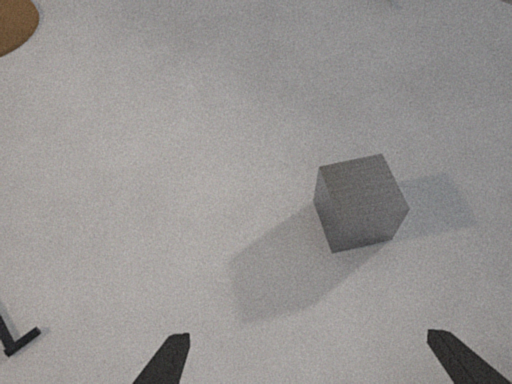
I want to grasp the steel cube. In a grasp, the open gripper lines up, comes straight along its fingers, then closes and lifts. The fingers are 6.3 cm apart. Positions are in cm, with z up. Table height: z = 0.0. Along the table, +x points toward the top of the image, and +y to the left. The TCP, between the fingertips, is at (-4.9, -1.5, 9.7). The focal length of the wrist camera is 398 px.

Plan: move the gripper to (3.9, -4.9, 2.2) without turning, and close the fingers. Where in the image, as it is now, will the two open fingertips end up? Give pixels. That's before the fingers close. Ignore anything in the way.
(291, 198) and (408, 195)

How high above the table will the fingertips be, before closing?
2.2 cm

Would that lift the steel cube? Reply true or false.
true

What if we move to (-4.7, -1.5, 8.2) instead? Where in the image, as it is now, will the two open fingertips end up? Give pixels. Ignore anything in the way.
(199, 342) and (408, 339)

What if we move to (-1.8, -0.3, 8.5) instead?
(171, 250) and (359, 246)

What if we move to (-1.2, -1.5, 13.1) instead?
(179, 153) and (437, 146)

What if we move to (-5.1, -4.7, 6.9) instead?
(304, 364) and (501, 361)

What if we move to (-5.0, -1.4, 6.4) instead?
(204, 362) and (392, 360)
